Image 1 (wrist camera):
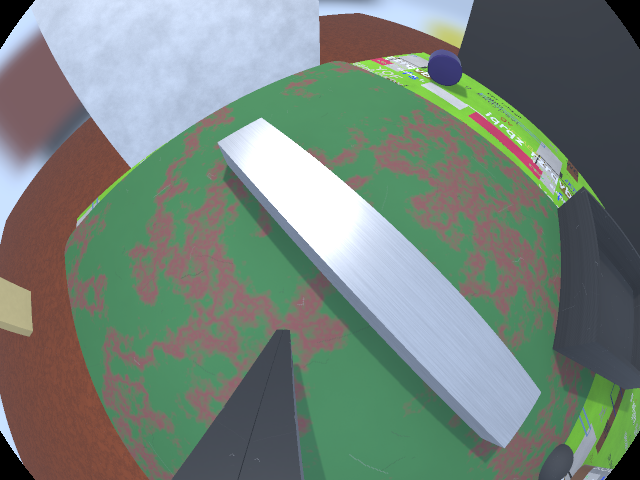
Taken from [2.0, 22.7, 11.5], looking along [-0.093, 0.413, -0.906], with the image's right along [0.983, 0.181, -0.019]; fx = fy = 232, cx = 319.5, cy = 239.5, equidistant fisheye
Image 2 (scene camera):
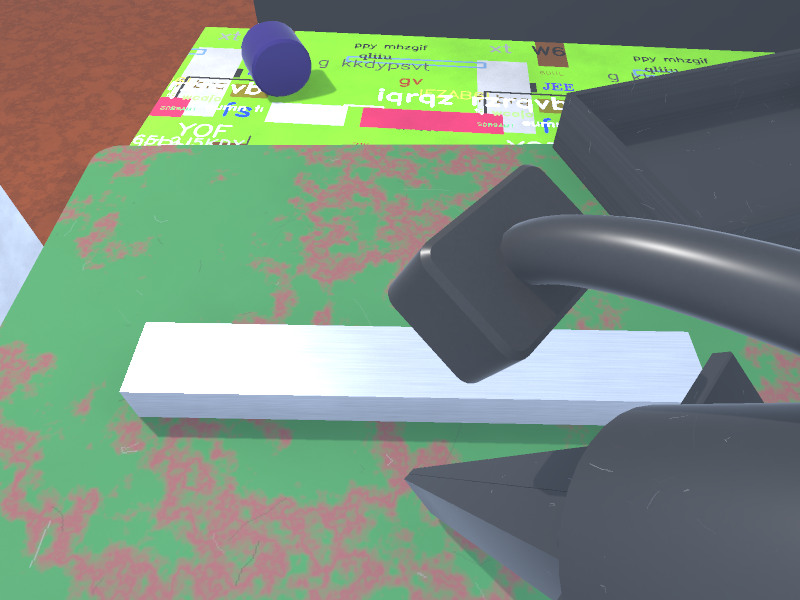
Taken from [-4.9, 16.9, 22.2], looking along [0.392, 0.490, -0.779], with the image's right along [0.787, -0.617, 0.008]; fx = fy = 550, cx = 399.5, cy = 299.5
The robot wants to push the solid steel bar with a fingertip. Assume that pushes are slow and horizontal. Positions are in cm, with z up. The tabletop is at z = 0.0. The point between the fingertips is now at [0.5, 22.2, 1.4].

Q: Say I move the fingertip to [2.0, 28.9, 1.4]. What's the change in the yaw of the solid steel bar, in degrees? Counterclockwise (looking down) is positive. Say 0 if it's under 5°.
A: -15

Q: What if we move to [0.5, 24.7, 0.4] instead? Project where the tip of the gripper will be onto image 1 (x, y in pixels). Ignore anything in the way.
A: [299, 294]

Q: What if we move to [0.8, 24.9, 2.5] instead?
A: [304, 280]
